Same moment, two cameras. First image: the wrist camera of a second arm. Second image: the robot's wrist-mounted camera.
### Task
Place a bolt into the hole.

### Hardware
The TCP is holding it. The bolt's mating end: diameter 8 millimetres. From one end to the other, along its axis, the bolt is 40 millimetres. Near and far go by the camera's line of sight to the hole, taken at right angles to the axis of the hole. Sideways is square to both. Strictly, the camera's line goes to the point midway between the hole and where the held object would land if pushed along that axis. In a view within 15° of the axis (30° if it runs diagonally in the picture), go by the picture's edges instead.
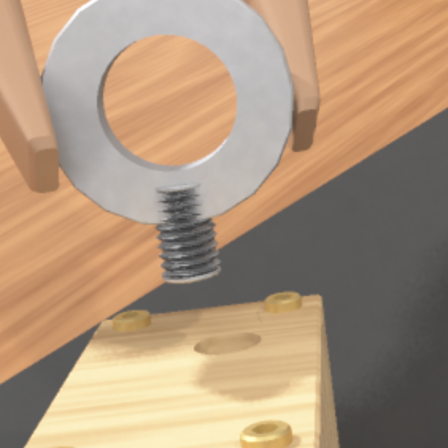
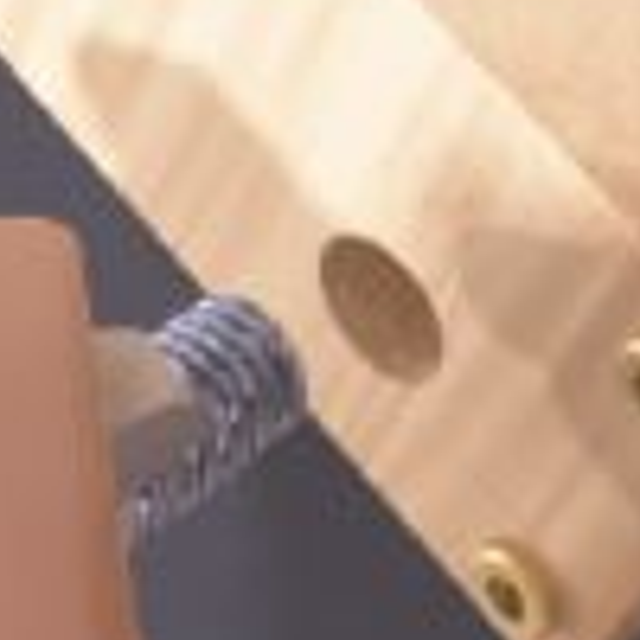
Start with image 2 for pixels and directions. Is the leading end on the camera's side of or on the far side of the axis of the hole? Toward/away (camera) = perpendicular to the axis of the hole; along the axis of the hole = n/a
Camera's side
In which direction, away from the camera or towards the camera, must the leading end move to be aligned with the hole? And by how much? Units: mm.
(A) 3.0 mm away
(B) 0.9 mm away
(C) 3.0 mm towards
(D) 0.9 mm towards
A
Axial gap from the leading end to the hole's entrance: 10.2 mm
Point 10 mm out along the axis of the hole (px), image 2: x=257, y=404
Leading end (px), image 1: x=191, y=275
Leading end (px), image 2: x=257, y=354
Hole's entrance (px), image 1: x=227, y=343
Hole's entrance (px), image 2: x=380, y=309
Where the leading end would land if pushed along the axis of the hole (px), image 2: x=383, y=259
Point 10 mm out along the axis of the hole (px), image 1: x=218, y=271
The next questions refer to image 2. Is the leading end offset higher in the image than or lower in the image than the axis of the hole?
Higher
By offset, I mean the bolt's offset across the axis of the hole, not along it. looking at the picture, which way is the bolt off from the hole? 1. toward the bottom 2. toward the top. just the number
2
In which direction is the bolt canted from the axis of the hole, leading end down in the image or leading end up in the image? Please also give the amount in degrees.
0°
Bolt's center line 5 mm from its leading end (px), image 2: x=191, y=404
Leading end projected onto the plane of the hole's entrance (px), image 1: x=201, y=349
